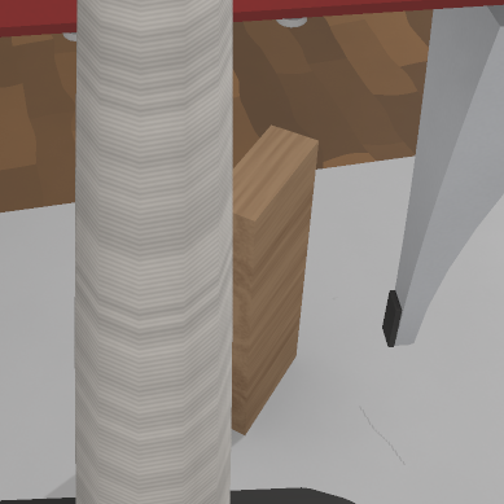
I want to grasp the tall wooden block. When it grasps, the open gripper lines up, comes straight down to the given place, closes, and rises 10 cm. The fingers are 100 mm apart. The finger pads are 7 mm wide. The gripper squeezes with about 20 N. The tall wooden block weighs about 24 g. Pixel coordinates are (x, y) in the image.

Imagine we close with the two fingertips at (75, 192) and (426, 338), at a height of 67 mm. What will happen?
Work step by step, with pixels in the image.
Way in: clear.
The fingers overlap it by 20 mm from their tips.
Width at the pads: 12 mm
Once gripped, the pads press on it head-on.
Weight: about 24 g
Center of mass: (257, 290), 13 mm horizontally from the middle of where it's gripped
The pads can hold that.
Answer: It's held firmly, and lifts cleanly.
